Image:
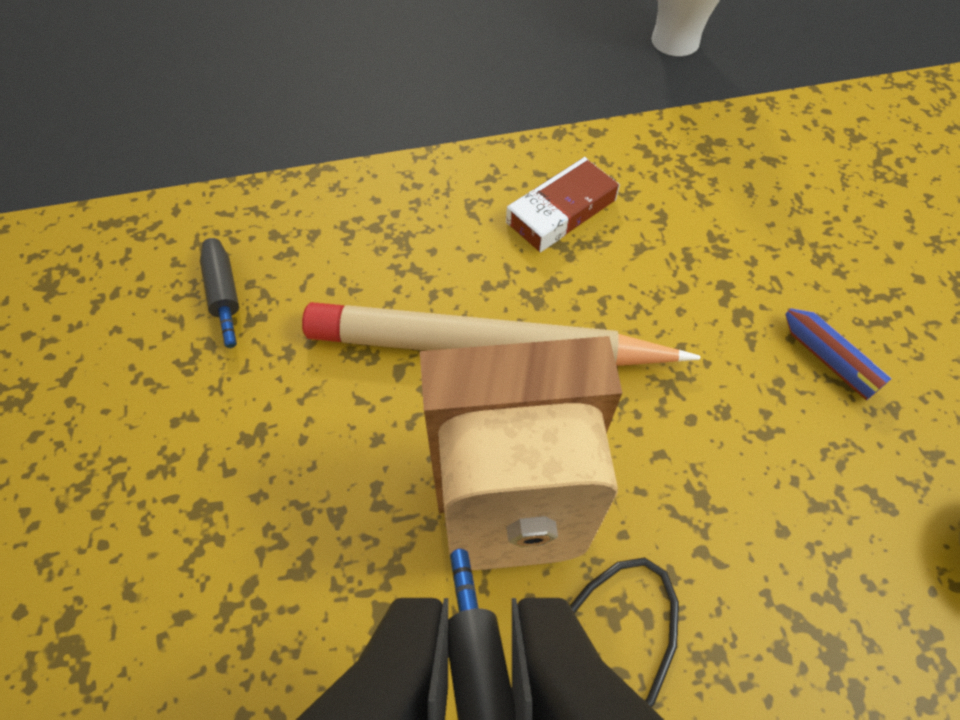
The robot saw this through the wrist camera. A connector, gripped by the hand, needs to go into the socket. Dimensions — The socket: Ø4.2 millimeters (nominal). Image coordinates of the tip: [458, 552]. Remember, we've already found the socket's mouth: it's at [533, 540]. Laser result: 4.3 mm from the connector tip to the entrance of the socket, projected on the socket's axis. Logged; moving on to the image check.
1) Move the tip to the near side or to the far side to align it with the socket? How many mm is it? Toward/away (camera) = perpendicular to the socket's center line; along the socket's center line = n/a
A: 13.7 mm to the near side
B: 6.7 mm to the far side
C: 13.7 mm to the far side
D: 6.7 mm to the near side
C
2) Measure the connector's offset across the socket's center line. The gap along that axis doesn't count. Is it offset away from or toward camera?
Toward
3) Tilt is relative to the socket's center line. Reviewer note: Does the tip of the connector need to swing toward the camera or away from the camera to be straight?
The tip needs to swing 18.5° toward the camera.
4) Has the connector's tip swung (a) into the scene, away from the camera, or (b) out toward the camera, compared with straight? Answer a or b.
a
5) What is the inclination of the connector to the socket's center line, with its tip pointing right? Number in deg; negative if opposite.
-5.4
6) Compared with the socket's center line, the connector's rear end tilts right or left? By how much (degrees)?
5.4° right
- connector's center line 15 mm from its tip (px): [471, 628]
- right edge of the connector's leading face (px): [465, 551]
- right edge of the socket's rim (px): [543, 539]
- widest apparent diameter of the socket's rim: 21 px
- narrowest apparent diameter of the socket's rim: 6 px
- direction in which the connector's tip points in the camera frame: [-0.17, -0.64, 0.75]
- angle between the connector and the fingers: 41.6°
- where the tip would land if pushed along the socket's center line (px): [456, 529]
